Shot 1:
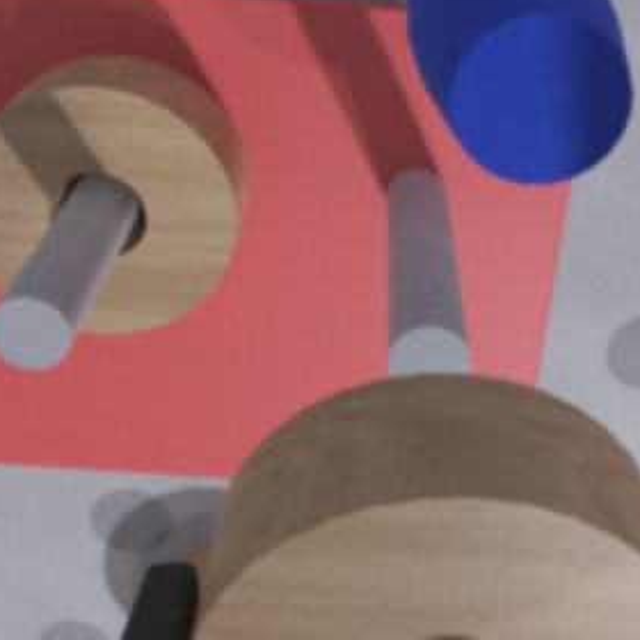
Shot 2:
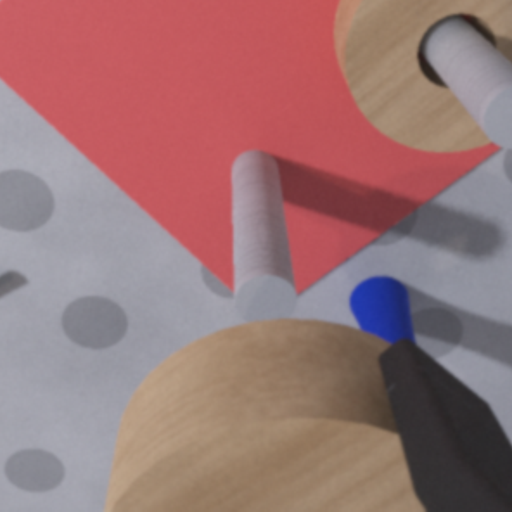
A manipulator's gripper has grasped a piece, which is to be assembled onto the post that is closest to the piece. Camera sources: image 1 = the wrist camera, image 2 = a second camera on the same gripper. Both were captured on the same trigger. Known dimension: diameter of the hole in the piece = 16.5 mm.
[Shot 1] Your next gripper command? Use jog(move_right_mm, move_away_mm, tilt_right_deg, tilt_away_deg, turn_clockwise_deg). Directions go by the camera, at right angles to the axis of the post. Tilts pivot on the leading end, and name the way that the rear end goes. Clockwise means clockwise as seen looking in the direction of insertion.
jog(0.7, 0.5, 0, 0, 0)
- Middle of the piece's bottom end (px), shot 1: [436, 554]
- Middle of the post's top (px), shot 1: [429, 362]
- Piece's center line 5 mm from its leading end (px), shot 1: [439, 594]
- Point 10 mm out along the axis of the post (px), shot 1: [432, 410]
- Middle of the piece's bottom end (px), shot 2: [284, 452]
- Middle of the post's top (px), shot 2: [266, 301]
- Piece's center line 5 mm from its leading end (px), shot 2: [287, 483]
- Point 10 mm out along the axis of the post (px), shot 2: [269, 338]
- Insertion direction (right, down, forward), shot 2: [-0.03, -0.38, 0.93]
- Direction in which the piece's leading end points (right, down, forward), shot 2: [-0.02, -0.38, 0.93]
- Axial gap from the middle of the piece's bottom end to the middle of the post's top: 33.4 mm
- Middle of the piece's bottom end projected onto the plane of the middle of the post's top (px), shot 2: [270, 300]
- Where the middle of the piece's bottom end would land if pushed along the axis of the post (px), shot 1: [424, 359]
